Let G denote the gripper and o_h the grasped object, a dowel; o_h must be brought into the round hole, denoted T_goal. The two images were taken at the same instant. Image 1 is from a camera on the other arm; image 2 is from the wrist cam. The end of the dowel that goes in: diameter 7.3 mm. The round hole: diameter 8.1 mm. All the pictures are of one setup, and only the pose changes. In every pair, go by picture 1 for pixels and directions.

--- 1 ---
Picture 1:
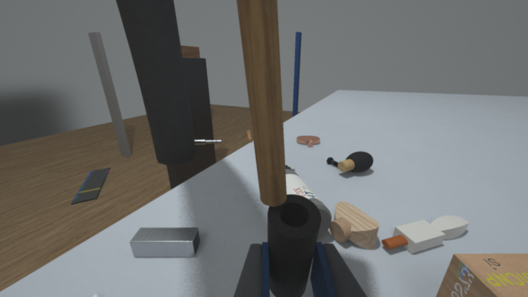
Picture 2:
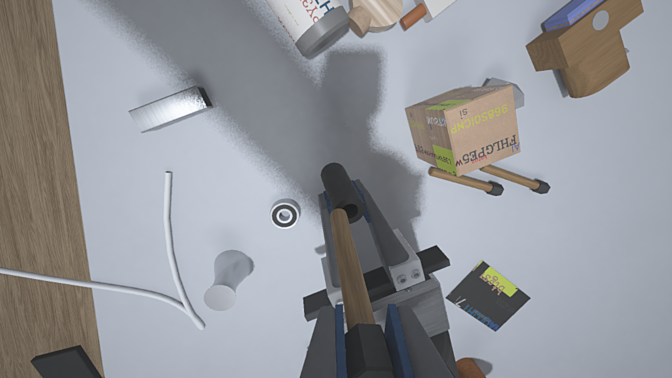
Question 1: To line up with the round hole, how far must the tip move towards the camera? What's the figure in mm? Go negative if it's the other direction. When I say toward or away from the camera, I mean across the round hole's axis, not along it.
1.9
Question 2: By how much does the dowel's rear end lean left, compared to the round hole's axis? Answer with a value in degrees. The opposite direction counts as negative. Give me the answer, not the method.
5
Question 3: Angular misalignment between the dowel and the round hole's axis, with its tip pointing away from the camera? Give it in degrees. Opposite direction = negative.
-7
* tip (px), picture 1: (273, 199)

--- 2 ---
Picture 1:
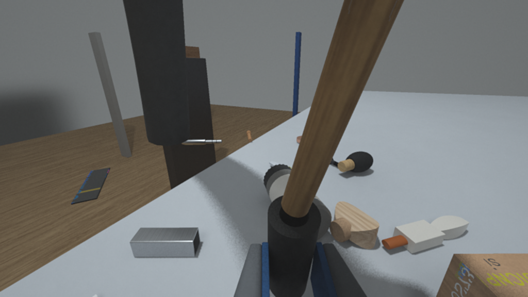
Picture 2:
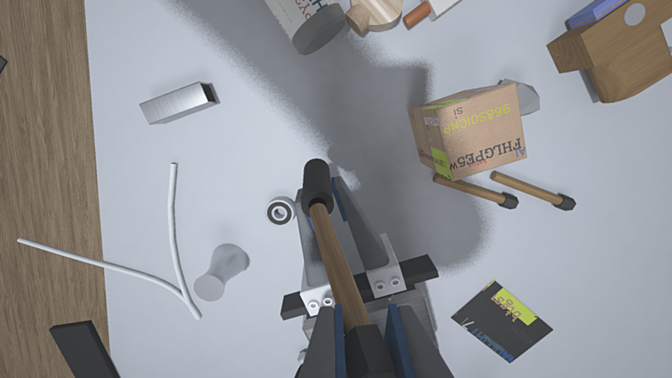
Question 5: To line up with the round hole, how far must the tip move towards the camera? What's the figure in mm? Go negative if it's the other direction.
-0.2
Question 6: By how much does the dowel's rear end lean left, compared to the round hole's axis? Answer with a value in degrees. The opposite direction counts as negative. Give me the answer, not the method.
-9
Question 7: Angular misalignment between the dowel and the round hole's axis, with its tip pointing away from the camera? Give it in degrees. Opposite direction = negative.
2
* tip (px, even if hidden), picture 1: (294, 207)

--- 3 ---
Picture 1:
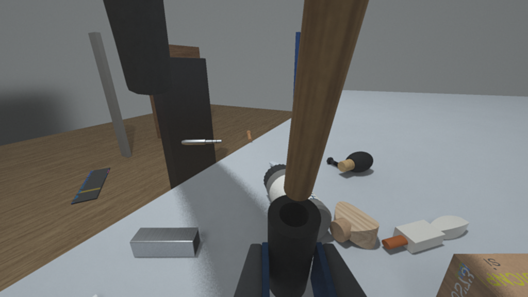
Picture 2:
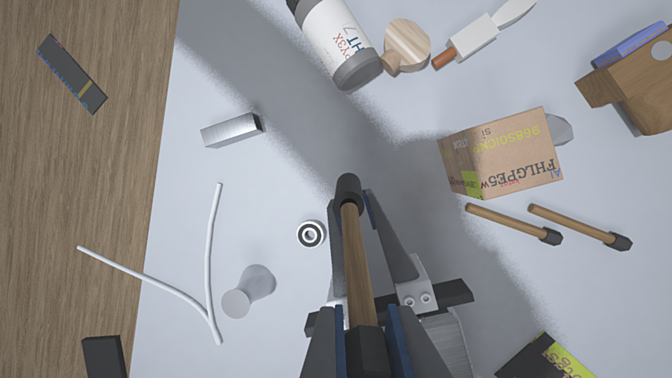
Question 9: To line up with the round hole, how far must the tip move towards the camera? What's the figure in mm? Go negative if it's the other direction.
1.6
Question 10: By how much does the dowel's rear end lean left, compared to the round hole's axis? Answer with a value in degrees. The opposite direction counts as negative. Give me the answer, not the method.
-3
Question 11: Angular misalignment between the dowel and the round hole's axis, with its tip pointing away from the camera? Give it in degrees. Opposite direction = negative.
12
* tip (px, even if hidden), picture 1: (297, 190)

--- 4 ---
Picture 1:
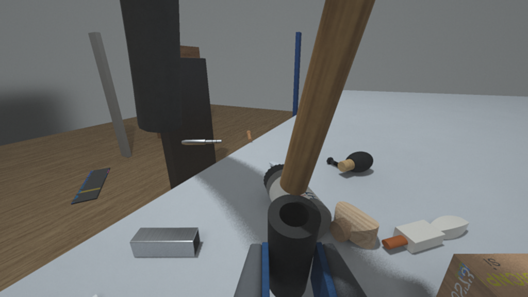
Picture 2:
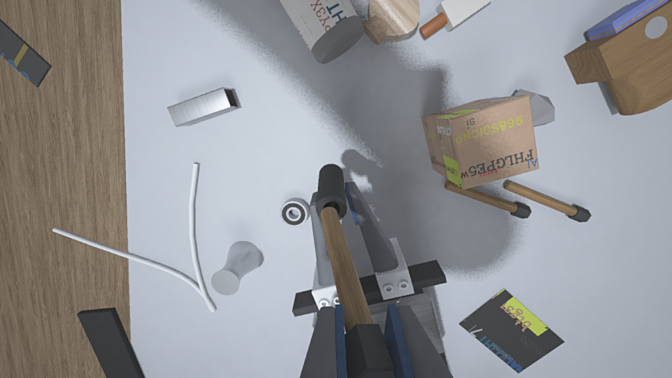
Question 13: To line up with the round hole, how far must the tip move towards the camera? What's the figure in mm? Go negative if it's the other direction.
2.8
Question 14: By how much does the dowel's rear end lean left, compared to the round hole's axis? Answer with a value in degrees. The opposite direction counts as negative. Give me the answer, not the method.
-8
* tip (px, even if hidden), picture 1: (292, 187)
